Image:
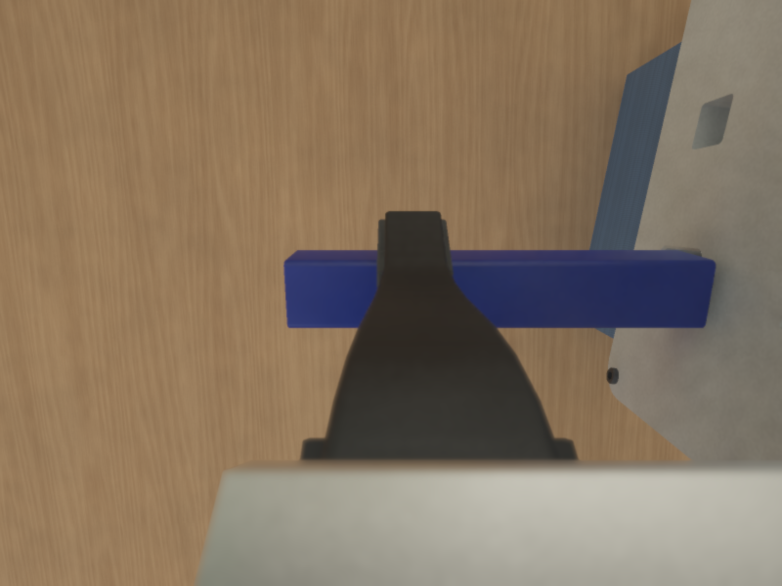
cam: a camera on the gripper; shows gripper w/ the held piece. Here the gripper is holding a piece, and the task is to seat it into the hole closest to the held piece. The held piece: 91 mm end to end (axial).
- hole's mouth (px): [672, 280]
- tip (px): [689, 287]
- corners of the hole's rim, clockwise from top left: [662, 247], [701, 251], [684, 318], [648, 305]
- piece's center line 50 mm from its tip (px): [471, 287]
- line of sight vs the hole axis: 59 degrees
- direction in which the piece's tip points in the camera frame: [1.00, 0.00, 0.00]
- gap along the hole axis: 1.3 mm
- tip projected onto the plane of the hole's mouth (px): [695, 288]
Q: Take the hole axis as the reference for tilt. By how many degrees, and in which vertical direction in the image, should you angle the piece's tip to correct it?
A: 8° down
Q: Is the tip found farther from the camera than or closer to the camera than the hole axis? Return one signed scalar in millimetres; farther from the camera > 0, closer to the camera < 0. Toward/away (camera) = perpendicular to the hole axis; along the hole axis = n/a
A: -9.1
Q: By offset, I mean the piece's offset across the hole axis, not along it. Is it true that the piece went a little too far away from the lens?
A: No
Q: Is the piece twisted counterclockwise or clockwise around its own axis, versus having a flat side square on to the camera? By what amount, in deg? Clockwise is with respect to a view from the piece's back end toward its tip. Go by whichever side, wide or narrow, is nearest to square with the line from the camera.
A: clockwise, 14 degrees
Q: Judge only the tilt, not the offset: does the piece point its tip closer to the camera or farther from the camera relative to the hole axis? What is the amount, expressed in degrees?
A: 0 degrees
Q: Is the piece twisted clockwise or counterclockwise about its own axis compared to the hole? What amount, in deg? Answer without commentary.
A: clockwise, 5 degrees
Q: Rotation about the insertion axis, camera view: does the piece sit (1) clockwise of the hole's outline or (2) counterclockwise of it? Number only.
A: 1
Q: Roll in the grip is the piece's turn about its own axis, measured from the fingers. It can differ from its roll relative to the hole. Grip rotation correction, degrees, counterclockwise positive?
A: -31°
